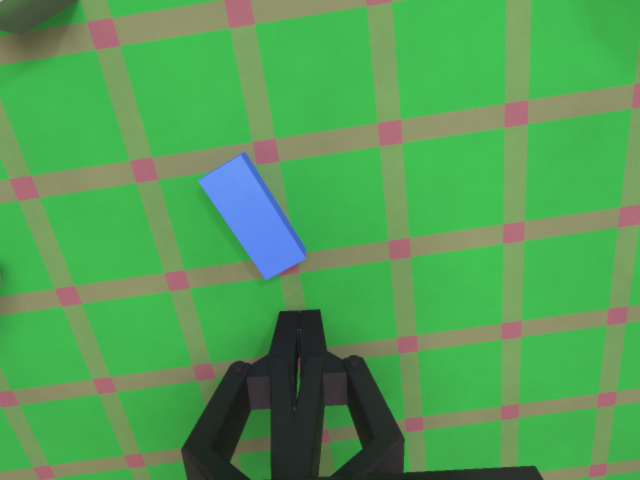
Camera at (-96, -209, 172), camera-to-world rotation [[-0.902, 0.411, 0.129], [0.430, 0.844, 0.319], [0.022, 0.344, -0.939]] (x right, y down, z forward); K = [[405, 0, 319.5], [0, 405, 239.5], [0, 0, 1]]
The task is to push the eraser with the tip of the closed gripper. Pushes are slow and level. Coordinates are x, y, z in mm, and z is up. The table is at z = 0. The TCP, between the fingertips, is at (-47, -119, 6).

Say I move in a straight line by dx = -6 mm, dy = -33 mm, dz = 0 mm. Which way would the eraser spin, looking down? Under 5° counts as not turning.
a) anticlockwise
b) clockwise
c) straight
c

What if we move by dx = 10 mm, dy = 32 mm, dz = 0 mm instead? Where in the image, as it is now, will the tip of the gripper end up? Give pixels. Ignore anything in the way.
(312, 381)
